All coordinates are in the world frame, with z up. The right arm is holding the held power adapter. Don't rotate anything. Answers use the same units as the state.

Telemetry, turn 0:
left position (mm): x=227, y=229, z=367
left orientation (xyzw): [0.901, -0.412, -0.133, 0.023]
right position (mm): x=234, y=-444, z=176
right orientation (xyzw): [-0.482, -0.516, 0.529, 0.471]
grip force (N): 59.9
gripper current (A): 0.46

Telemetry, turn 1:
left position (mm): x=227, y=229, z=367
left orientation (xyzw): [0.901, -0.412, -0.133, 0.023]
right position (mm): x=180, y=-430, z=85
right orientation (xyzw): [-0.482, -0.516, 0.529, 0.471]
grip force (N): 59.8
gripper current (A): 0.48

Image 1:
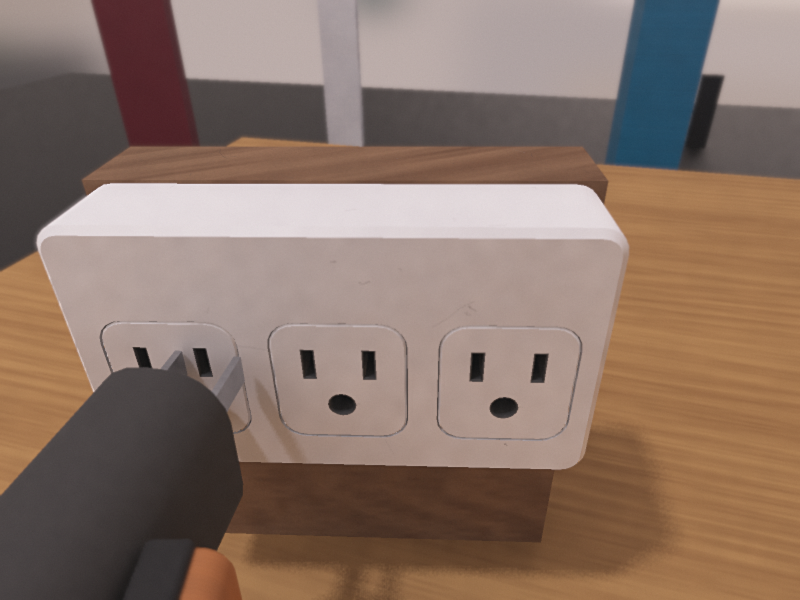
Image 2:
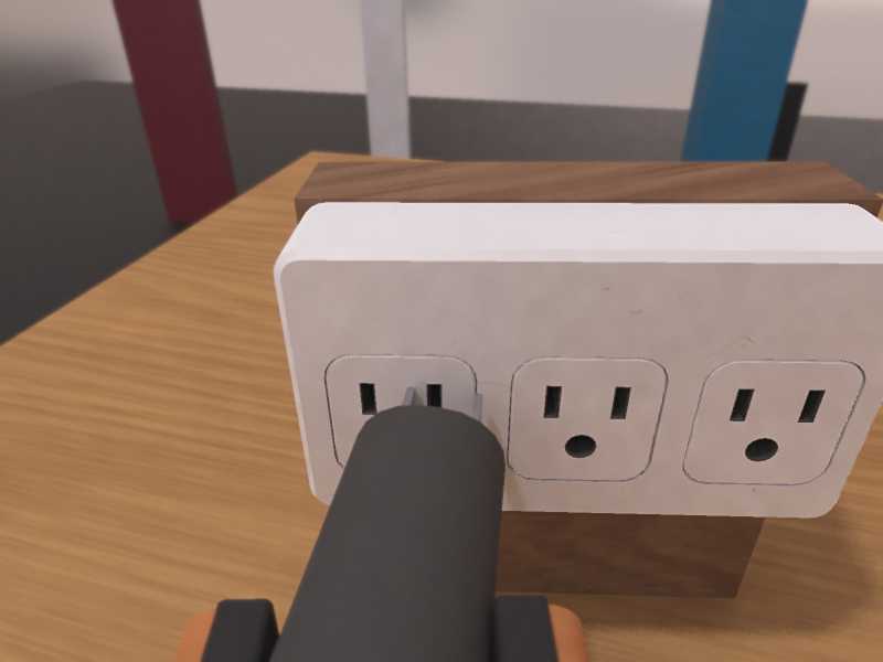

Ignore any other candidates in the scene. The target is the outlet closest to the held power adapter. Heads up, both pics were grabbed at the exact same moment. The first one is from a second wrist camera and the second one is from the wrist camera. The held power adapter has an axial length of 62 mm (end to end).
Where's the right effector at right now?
x=180, y=-430, z=85
